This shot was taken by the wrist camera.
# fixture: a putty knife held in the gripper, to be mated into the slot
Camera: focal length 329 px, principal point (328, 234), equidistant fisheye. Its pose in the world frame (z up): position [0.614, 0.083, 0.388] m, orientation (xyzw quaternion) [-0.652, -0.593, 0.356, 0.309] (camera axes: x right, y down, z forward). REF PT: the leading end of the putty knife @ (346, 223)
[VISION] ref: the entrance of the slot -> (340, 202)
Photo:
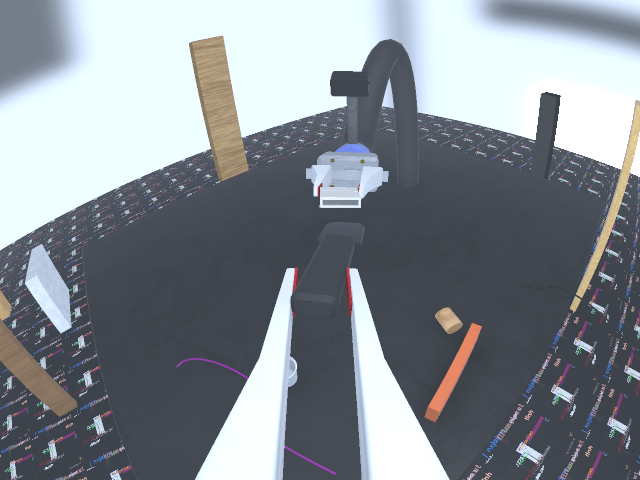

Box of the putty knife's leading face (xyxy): [334, 221, 359, 224]
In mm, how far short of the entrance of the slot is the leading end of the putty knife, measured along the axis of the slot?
Unclear from nearly end-on: probably 12 to 37 mm. A side view would help.
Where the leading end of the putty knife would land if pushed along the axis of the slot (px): (343, 211)
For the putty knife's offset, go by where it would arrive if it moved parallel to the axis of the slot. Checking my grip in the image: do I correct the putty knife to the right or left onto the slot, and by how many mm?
Left, 2.6 mm
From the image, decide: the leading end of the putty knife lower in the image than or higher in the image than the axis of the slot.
Lower
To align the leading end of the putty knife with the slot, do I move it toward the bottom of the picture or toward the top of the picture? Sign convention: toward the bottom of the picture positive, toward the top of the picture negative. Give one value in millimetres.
-6.5
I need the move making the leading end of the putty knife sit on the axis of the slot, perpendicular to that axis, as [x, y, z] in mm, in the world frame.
[-1.7, -1.9, 6.5]
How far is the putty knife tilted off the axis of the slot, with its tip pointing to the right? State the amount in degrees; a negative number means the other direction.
11
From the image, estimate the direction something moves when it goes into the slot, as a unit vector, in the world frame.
[-0.97, 0.00, -0.25]
